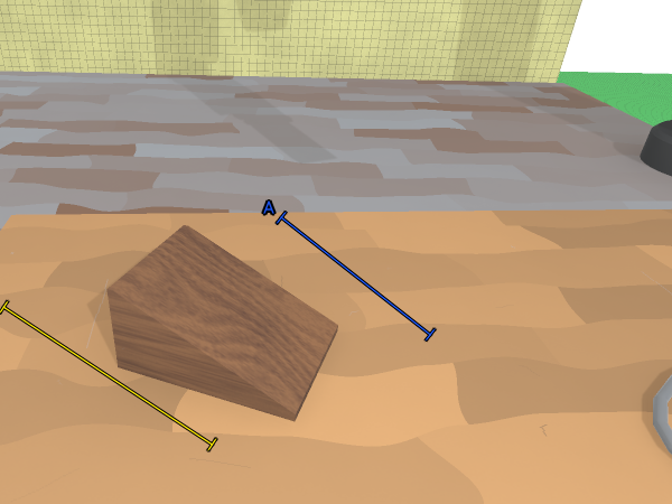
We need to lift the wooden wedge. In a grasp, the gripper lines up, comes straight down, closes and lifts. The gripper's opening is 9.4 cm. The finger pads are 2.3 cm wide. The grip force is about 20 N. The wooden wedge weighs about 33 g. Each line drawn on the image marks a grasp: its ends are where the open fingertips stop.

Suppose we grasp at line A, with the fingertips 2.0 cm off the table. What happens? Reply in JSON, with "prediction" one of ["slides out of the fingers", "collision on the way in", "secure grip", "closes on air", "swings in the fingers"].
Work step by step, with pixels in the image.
Open fingertips: [281, 217] and [430, 334]
Way in: clear.
Between the pads: nothing. They close 1.4 cm short of it.
Answer: {"prediction": "closes on air"}
